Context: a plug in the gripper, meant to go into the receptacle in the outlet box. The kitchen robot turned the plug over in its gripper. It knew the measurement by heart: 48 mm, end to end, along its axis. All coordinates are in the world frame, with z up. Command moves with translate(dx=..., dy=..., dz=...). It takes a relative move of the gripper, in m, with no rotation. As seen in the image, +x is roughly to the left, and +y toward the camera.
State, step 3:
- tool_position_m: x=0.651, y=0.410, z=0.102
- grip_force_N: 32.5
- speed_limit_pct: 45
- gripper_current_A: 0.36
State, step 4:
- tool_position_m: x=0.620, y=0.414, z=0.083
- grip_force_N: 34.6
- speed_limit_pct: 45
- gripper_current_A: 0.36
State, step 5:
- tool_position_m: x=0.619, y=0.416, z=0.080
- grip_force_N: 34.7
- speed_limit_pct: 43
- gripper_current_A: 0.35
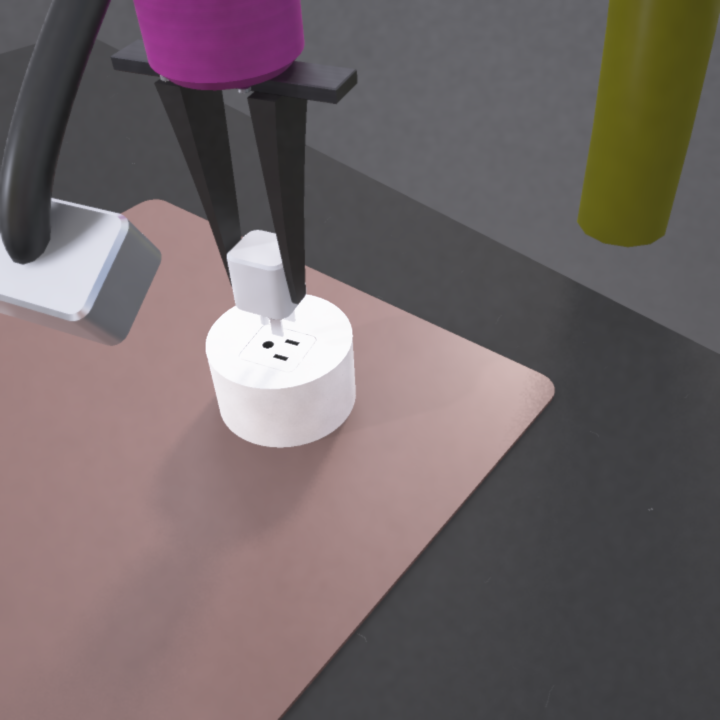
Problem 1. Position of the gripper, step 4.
x=0.620, y=0.414, z=0.083
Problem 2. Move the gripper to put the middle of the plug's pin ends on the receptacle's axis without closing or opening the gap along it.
translate(dx=0.000, dy=0.000, dz=0.000)
